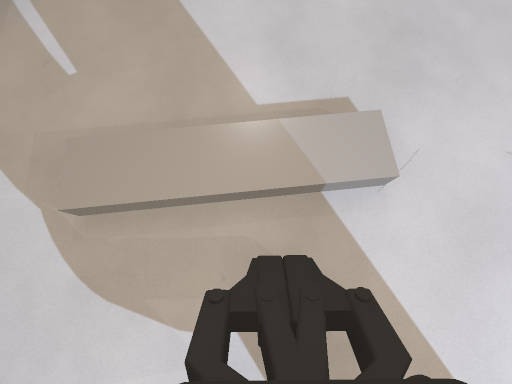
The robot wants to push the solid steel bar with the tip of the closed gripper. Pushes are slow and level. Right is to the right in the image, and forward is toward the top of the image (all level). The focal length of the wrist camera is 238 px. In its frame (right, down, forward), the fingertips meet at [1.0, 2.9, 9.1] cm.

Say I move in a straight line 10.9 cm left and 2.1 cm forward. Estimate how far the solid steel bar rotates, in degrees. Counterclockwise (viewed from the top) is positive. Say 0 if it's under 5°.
0

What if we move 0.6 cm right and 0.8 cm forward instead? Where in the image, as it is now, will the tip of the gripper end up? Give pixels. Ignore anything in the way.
[297, 246]

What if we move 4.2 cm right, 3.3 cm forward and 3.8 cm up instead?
[452, 141]

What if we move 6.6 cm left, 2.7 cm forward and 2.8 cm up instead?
[65, 174]
